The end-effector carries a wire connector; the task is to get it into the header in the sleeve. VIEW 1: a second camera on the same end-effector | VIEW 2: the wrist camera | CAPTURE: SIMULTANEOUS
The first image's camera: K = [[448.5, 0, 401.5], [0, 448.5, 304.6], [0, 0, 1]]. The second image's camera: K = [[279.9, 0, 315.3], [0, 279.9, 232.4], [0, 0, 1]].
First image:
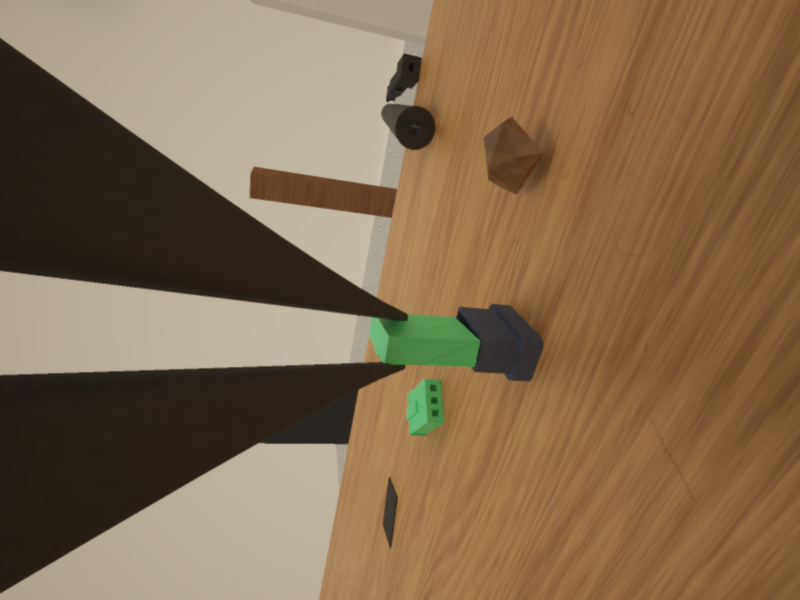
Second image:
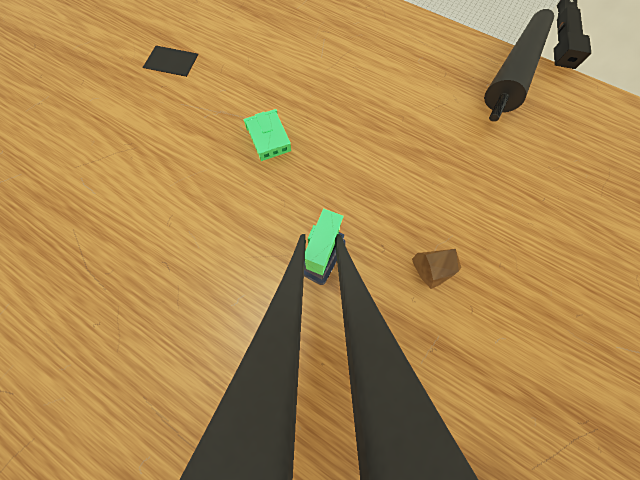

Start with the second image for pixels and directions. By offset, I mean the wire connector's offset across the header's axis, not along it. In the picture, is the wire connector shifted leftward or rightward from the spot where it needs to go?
It's shifted leftward.

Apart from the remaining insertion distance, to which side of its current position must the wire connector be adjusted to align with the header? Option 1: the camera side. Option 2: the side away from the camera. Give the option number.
2

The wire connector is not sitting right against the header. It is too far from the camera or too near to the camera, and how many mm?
Too near to the camera, by 2 mm.

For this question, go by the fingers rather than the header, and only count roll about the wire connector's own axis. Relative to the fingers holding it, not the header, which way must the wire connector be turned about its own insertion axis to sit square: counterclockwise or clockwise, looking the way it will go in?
Counterclockwise

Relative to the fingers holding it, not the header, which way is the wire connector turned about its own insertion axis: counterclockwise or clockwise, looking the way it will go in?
Clockwise

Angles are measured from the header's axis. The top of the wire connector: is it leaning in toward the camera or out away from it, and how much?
In toward the camera, 2 degrees

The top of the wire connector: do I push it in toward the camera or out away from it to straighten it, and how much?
Out away from the camera, 2 degrees

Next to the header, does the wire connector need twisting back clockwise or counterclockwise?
clockwise
